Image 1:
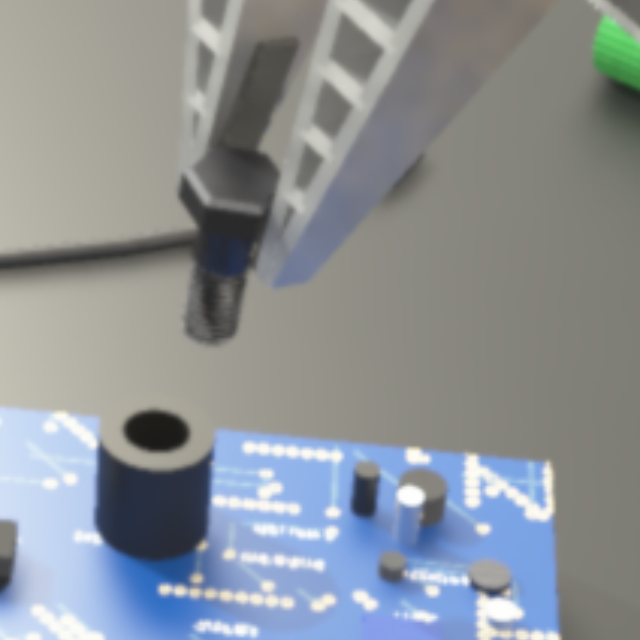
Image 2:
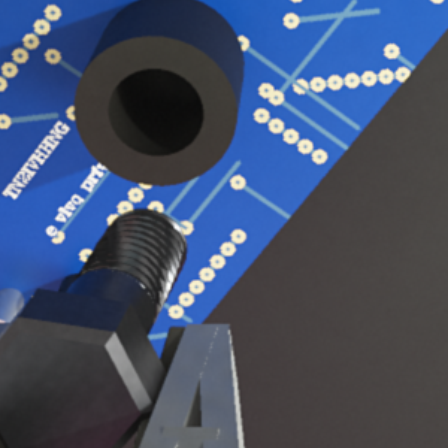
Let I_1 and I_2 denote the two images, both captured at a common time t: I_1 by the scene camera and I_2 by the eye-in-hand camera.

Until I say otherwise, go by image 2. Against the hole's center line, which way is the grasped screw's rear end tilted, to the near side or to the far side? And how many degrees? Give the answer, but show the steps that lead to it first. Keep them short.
Tip at [147, 244]
20 mm back along its center line: [87, 349]
If it were straight, that would be at [120, 347]
The difference has a component of 10.4 px to the far side
At about 10.9 px/mm, that's 10.4 / 10.9 = 1.0 mm
Its rear end leans asin(1.0 / 20) = 3° that way, so its tip points to the near side
=> Far side, 3 deg
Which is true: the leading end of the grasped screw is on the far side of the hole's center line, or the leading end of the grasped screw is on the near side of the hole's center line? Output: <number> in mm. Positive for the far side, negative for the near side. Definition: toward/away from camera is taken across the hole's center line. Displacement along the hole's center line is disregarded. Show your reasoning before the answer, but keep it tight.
Image 2: tip at [147, 244], hole at [156, 112]
Image 1: tip at [208, 327], hole at [156, 431]
Let g be the gap along the axis, d the offset away from image 2's camera, and s the offset to the right in image 2
s ≈ 2.6 mm
In image 2 it looks 12.1 mm out along the axis: 0.35 g + 0.94 d - 0.02 s = 12.1
In image 1 it looks 14.6 mm out along the axis: 0.77 g + 0.2 d + 0.6 s = 14.6
Solving: g = 15.0 mm, d = 7.3 mm
=> 7.3
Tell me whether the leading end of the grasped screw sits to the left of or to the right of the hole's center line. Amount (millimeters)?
Right, 2.6 mm
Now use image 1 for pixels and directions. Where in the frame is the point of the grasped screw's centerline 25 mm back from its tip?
[234, 190]
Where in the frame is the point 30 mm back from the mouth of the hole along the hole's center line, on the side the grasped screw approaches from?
[167, 256]
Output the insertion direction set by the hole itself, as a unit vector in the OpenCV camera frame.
[0.01, 0.85, 0.53]
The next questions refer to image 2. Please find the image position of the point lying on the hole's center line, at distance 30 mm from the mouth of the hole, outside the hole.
[118, 234]
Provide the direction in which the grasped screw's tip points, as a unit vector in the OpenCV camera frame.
[-0.01, -0.37, 0.93]
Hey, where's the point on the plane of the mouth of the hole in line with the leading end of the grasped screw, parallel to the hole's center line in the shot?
[162, 184]
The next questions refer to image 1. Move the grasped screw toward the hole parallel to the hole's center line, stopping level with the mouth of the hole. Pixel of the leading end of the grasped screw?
[202, 412]
